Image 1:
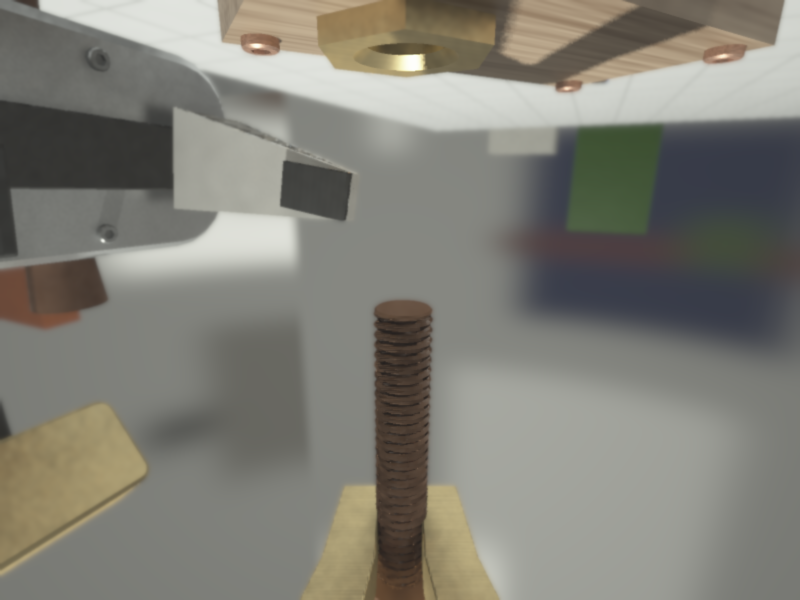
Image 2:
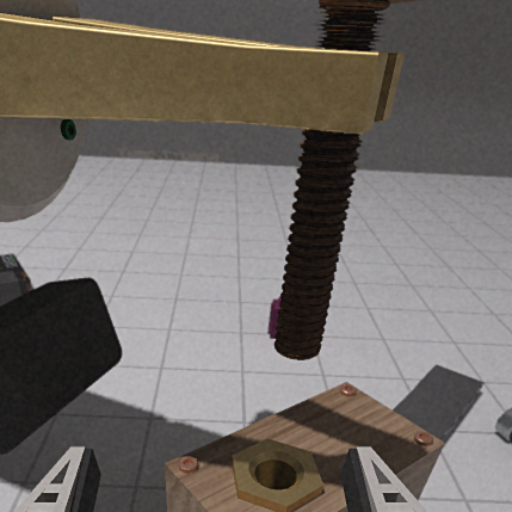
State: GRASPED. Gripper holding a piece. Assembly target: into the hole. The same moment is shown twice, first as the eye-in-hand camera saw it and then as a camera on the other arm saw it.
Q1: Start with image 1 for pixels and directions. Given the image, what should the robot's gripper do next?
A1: It's lined up and straight, so slide it straight in.
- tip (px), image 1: (403,307)
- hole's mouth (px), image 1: (406,58)
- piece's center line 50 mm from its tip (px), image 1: (401,516)
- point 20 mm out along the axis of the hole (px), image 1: (405,183)
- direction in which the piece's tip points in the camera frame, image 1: [0.01, -0.96, -0.29]
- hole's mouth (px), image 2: (276,469)
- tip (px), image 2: (296,349)
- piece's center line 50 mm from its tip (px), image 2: (336,109)
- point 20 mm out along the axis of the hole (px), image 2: (284,419)
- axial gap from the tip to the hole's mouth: 43 mm
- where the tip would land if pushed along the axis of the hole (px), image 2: (276,470)
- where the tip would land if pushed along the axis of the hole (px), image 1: (404,58)
